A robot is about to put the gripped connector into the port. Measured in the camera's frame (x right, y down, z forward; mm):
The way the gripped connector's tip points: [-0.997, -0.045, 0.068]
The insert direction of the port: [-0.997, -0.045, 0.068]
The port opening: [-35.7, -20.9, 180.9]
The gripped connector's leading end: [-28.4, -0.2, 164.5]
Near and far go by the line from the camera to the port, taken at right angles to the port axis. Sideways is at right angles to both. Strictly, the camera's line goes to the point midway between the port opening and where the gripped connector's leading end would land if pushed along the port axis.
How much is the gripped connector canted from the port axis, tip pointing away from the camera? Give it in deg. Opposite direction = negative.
0

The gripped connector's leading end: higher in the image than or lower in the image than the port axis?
Lower

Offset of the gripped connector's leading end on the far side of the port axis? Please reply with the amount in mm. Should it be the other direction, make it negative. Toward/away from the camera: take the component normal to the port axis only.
-16.8
